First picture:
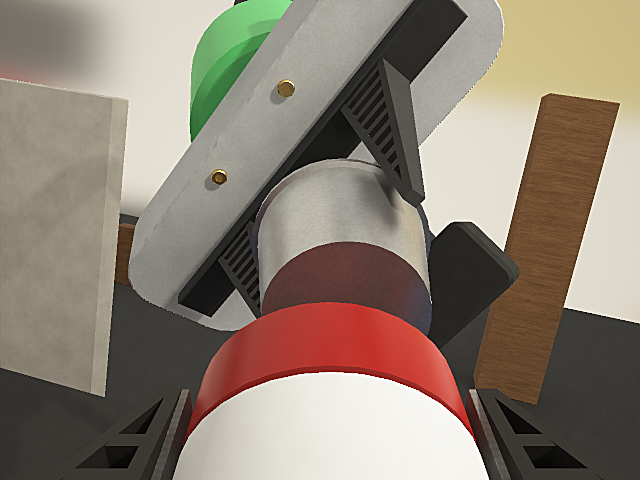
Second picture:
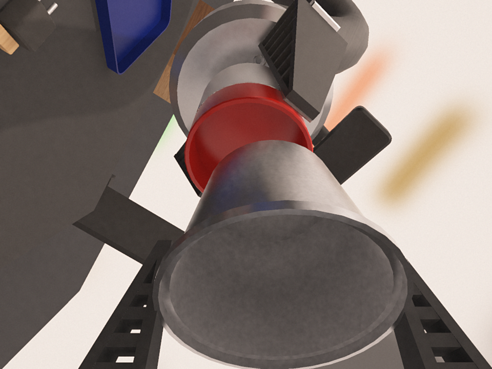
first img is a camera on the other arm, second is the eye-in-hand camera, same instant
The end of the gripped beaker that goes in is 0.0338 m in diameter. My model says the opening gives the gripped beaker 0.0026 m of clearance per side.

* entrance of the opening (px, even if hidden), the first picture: (328, 408)
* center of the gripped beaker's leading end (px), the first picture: (346, 318)
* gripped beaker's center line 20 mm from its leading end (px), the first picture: (342, 270)
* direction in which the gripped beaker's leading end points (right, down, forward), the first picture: [0.00, 0.42, -0.91]
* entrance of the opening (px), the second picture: (248, 160)
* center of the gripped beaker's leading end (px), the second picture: (269, 196)
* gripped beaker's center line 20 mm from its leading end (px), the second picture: (275, 250)
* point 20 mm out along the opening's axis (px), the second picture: (249, 197)
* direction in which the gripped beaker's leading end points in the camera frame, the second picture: [0.00, -0.56, 0.83]
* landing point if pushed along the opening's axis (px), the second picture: (265, 159)
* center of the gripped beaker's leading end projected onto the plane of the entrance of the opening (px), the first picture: (352, 390)

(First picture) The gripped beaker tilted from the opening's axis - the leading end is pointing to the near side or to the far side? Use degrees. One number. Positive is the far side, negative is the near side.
-0.5

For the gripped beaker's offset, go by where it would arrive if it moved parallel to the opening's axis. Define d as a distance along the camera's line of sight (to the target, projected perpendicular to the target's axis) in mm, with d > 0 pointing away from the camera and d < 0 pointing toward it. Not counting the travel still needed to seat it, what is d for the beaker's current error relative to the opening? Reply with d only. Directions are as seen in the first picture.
-3.8

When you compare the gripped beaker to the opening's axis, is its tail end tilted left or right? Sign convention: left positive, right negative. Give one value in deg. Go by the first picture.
-0.2
